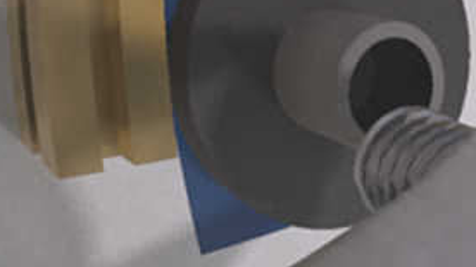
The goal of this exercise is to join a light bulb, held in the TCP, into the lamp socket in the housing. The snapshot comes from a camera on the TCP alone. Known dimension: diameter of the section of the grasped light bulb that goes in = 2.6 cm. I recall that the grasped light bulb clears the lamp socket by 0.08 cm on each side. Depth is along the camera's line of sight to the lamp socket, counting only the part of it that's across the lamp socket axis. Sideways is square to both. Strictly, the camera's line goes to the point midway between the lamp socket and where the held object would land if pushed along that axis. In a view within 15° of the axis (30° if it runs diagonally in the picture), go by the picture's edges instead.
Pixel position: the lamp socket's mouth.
(392, 89)

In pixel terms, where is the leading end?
(404, 162)

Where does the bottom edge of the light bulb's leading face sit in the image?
(386, 212)

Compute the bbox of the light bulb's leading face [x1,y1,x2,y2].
[355, 109, 449, 213]

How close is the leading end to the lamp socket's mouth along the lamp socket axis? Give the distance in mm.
28.5 mm

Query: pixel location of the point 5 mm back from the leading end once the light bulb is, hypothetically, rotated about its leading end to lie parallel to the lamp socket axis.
(420, 167)

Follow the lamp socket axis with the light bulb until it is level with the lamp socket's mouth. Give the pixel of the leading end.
(328, 132)

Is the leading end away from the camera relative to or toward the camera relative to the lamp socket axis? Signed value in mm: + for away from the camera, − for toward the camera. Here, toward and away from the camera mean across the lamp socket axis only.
-15.0

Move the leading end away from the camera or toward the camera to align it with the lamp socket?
Away

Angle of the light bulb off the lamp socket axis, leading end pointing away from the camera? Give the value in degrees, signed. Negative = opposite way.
4

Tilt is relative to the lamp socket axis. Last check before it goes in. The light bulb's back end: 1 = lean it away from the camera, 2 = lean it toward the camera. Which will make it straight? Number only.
1

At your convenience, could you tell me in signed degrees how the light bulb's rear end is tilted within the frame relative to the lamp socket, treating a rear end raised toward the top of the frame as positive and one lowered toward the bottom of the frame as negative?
-5°

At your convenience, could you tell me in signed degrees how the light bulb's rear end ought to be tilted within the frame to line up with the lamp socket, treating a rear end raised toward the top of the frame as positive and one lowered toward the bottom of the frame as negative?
+5°
